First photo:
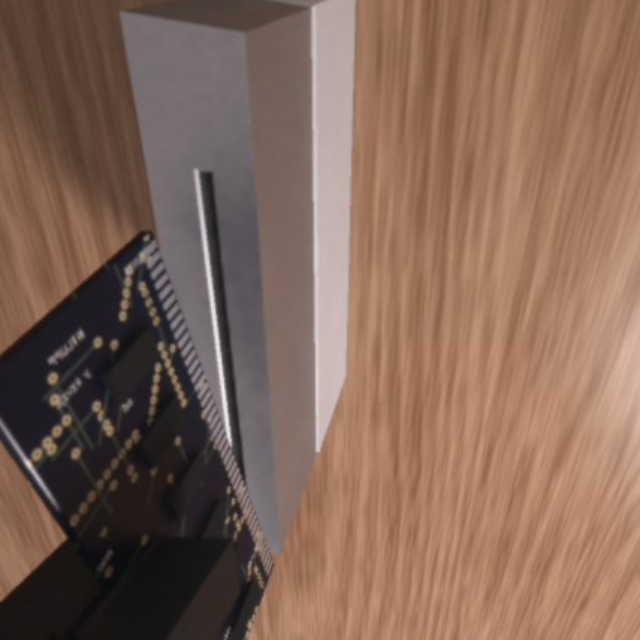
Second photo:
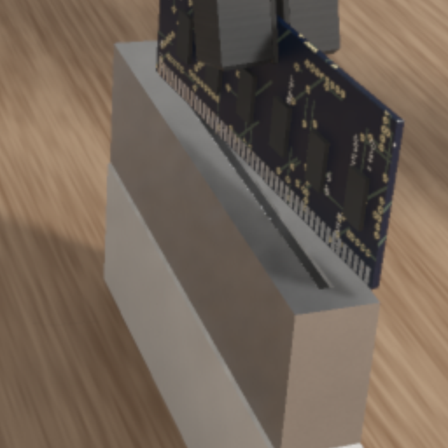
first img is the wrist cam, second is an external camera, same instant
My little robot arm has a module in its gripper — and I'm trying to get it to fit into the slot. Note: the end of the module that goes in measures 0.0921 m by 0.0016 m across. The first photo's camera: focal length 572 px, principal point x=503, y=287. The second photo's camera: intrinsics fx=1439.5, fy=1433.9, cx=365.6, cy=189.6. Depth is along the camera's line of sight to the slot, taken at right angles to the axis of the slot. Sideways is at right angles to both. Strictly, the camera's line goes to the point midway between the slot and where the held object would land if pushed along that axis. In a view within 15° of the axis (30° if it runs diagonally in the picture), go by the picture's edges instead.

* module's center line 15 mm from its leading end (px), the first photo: x=188, y=498
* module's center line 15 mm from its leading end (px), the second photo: x=261, y=104
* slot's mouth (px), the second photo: x=241, y=170
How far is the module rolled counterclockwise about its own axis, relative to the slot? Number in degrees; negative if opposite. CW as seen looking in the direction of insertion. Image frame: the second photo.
8
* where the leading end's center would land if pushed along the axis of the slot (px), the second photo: x=253, y=187
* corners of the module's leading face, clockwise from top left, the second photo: x=160, y=76, x=166, y=75, x=372, y=282, x=364, y=284
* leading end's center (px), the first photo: x=223, y=434
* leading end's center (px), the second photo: x=255, y=168
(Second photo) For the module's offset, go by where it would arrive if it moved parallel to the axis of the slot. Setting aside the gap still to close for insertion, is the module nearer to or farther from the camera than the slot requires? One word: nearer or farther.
nearer
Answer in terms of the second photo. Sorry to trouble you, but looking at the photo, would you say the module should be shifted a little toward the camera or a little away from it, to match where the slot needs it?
away
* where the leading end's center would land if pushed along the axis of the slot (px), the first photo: x=231, y=418
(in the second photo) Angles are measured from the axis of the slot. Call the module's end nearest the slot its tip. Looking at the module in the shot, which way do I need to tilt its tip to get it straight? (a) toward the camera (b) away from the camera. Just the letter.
a
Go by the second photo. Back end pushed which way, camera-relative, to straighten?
Away from the camera.
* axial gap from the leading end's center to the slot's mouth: 4.4 mm
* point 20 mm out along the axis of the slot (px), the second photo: x=248, y=83
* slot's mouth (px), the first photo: x=229, y=391
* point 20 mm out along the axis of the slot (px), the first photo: x=181, y=470
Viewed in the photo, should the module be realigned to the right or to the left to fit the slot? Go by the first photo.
Left
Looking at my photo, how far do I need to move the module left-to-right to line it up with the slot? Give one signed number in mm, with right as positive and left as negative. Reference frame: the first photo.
-3.1 mm
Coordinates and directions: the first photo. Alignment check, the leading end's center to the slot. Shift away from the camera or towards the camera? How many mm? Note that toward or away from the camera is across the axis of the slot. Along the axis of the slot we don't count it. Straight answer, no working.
6.9 mm towards
